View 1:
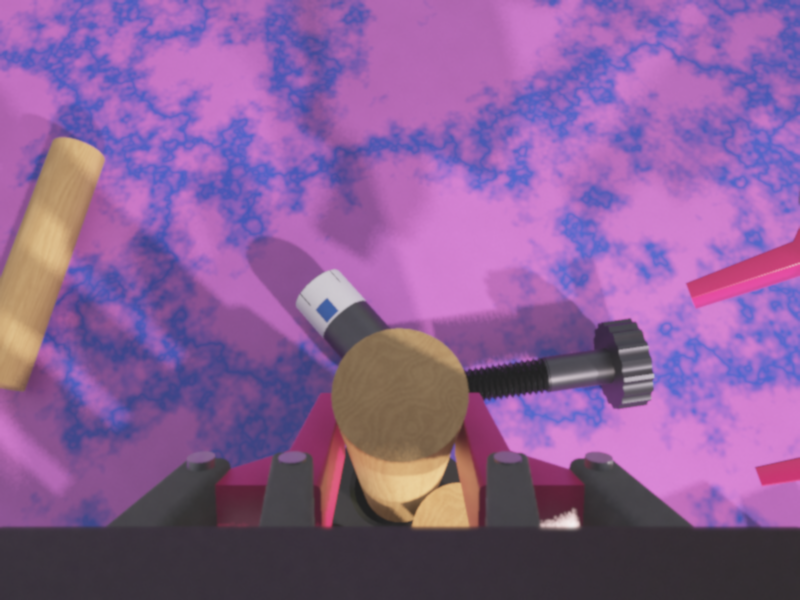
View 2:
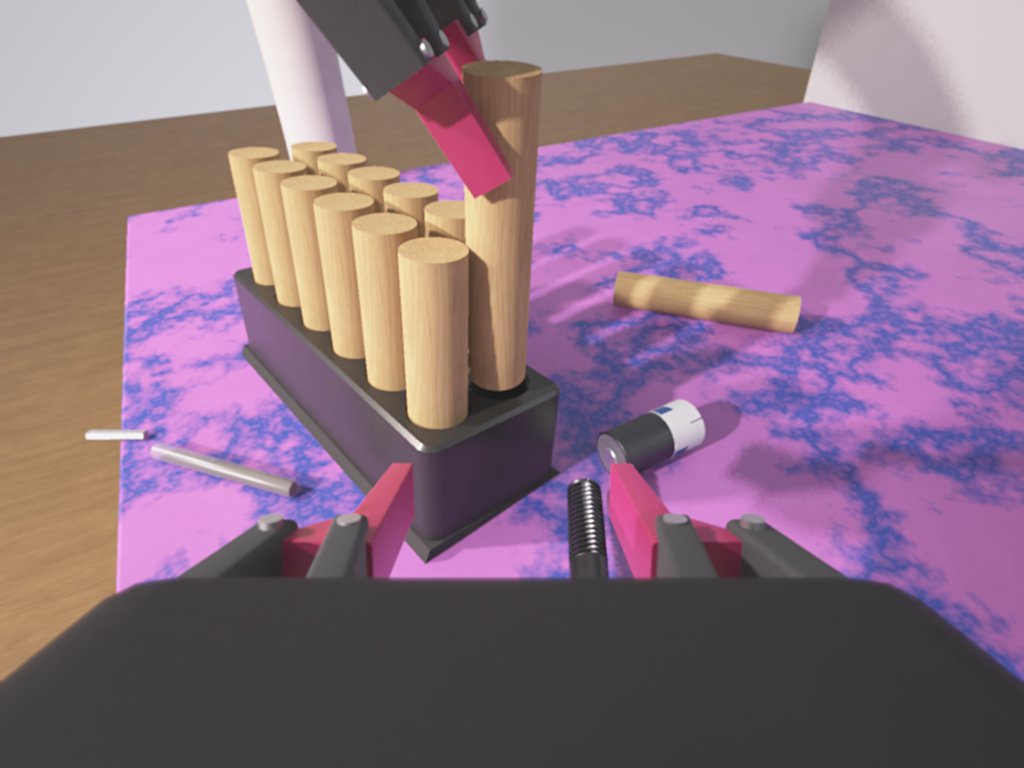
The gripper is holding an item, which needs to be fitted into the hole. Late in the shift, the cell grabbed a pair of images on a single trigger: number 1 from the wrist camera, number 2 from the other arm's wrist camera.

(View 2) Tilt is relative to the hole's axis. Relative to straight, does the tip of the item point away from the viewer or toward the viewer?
away

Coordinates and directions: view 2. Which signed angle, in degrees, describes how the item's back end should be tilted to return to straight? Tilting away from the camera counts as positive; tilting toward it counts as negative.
+5.6°

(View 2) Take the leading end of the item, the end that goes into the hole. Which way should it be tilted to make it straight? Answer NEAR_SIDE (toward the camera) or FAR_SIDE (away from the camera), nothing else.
NEAR_SIDE

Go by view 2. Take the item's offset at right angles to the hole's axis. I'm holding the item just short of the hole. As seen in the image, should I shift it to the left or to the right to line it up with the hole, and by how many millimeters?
To the right, 1 mm

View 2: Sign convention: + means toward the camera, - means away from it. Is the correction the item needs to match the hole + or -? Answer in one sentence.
The correction is -.

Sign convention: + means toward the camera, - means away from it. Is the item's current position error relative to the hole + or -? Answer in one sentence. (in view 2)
The error is +.

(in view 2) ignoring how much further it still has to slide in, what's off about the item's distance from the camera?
it's too close
